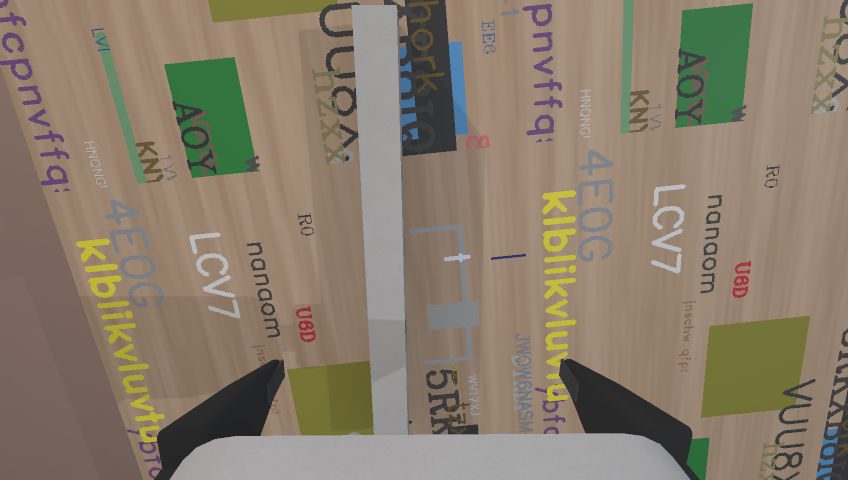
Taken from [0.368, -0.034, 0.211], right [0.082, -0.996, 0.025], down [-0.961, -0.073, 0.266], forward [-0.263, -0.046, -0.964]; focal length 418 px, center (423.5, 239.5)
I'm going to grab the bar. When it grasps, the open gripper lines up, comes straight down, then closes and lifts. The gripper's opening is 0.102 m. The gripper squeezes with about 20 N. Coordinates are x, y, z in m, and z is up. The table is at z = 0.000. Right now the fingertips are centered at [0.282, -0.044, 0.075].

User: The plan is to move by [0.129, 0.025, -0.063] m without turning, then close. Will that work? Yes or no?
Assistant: Yes

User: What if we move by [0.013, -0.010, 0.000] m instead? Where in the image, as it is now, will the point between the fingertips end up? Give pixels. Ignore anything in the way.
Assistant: [454, 336]

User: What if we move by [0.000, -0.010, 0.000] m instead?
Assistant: [449, 369]

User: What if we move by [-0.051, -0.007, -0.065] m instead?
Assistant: [425, 383]

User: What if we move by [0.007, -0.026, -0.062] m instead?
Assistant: [471, 290]

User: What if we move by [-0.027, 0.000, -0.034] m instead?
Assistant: [416, 377]

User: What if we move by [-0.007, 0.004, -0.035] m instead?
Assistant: [410, 338]

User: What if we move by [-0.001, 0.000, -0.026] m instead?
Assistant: [421, 337]

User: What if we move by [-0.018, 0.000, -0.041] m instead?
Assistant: [418, 352]
